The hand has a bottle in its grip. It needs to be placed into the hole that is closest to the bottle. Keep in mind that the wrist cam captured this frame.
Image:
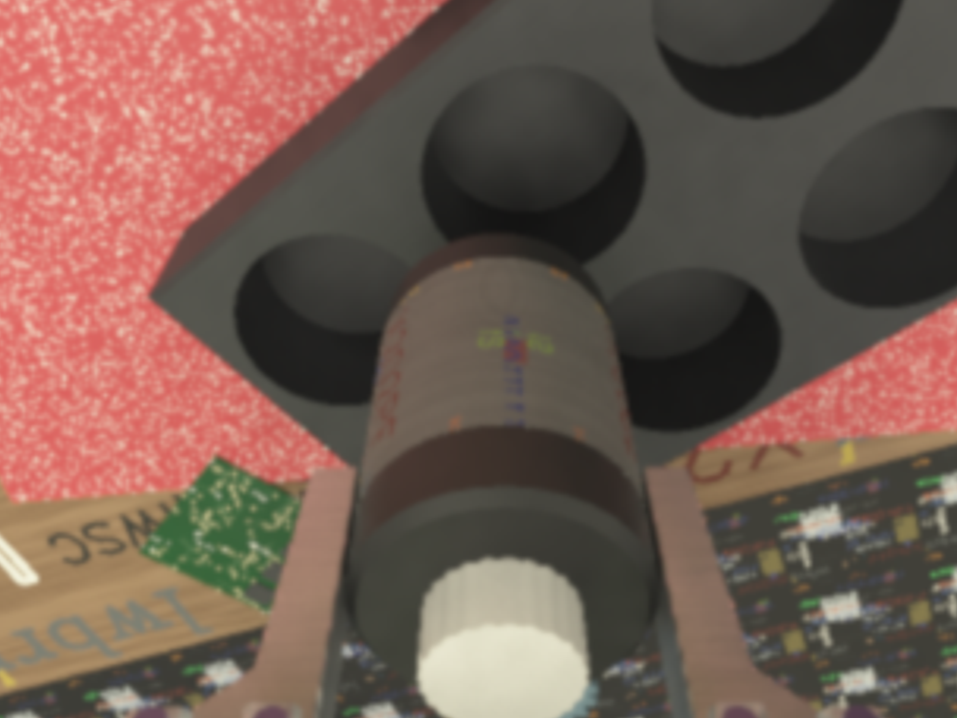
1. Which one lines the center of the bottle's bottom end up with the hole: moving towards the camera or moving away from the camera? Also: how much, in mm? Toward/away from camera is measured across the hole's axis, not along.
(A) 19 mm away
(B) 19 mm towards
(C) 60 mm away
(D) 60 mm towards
B

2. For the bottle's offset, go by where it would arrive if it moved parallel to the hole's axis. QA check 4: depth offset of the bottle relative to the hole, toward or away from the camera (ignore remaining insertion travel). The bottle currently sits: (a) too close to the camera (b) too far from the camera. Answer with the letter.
b

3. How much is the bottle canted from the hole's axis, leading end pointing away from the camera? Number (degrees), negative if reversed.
0.0

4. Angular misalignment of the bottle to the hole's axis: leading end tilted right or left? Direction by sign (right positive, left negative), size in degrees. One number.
0.0

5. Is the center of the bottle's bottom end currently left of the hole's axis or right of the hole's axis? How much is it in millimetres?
Left, 10 mm

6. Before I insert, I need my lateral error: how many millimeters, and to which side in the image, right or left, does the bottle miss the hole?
10 mm, left
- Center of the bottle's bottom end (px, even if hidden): x=497, y=329
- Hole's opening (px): x=533, y=178
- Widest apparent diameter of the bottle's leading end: 203 px
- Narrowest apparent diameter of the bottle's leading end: 171 px
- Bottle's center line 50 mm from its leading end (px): x=500, y=484
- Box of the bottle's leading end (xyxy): [396, 238, 599, 410]
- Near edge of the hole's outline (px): x=529, y=65
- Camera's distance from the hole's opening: 23.0 cm
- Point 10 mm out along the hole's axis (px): x=534, y=197
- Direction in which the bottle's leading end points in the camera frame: [0.00, -0.60, 0.80]
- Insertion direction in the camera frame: [0.00, -0.60, 0.80]
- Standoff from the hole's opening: 34 mm
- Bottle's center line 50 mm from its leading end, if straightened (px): x=500, y=484
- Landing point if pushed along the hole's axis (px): x=496, y=254
